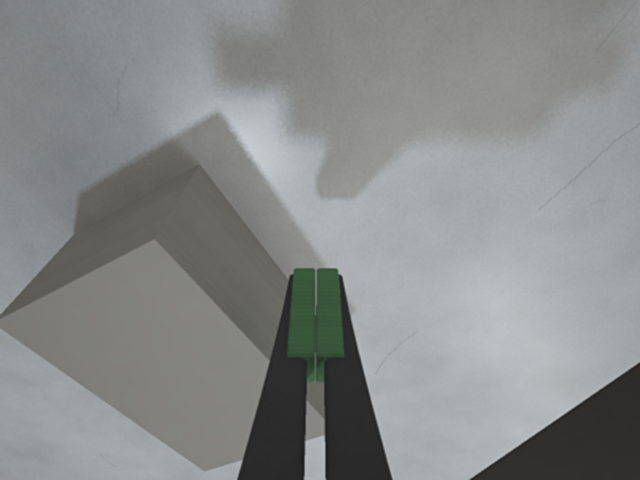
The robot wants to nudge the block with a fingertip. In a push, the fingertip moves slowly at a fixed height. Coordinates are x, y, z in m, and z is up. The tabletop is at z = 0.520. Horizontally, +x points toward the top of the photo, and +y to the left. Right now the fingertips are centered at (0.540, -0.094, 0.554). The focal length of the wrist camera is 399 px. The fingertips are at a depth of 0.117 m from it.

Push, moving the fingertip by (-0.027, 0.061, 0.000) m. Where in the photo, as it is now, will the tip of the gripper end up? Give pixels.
(133, 344)

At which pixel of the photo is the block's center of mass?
(202, 331)

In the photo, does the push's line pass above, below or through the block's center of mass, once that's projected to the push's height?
Above it

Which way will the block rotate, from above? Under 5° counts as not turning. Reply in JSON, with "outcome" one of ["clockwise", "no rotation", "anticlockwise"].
{"outcome": "anticlockwise"}
